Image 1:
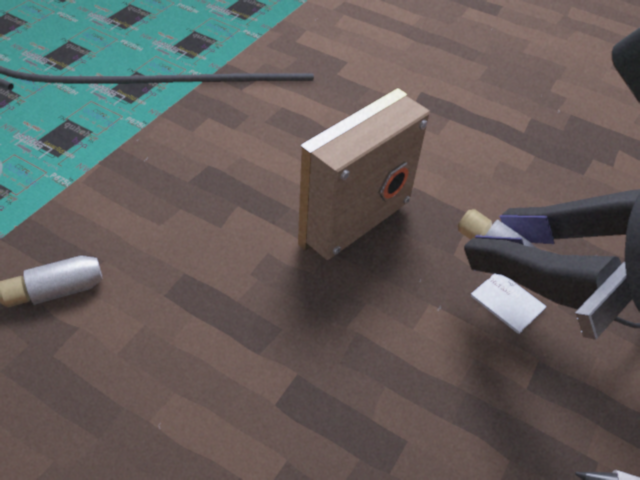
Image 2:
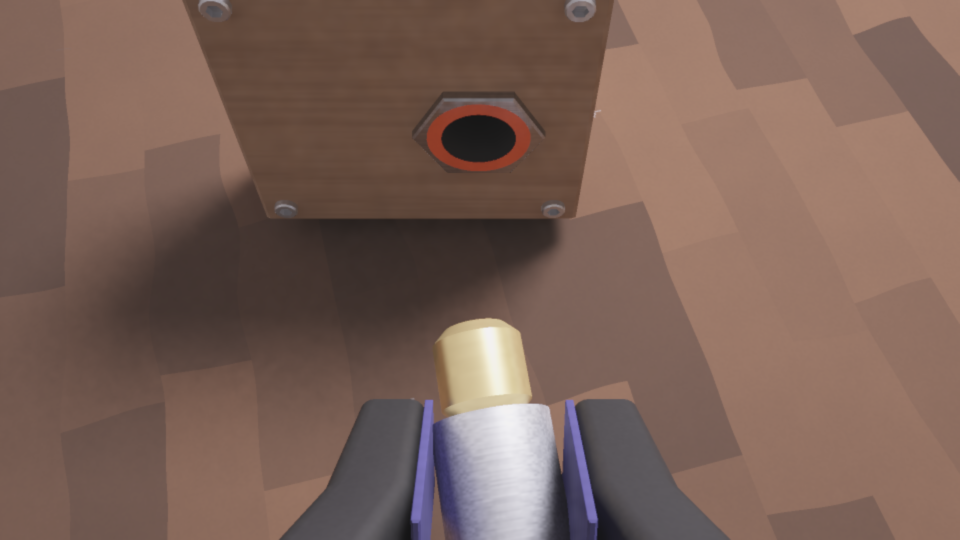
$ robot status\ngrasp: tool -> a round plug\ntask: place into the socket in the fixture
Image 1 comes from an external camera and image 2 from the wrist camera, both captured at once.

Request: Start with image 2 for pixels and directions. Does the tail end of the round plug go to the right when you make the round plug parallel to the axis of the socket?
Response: No
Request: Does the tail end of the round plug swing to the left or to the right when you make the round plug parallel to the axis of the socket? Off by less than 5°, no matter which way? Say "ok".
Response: Left
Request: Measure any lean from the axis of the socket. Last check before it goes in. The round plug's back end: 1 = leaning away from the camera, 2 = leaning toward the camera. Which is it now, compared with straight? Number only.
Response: 1
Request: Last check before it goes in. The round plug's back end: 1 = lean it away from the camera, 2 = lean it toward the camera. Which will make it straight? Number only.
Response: 2
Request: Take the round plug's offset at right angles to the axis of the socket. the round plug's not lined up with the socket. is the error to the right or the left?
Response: to the left
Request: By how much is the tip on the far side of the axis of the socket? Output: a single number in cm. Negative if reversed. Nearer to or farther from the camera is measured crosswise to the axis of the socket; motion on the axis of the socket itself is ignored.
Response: -0.89
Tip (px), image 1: (463, 218)
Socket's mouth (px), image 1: (396, 183)
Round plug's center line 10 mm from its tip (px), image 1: (479, 229)
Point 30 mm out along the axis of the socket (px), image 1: (438, 213)
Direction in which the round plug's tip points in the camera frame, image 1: [-0.78, -0.59, 0.21]
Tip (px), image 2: (474, 328)
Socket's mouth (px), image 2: (478, 139)
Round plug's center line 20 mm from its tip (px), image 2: (496, 459)
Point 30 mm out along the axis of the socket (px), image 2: (478, 277)
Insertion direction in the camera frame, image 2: [0.00, -0.86, 0.50]
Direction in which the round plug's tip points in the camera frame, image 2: [-0.16, -0.93, 0.34]
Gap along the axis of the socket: 4.43 cm
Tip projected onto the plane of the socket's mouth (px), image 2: (475, 107)
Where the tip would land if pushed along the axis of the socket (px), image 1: (397, 171)
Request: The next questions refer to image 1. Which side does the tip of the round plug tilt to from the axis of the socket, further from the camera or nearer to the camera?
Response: Nearer
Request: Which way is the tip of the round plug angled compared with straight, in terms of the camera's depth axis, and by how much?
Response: Toward the camera, 14°
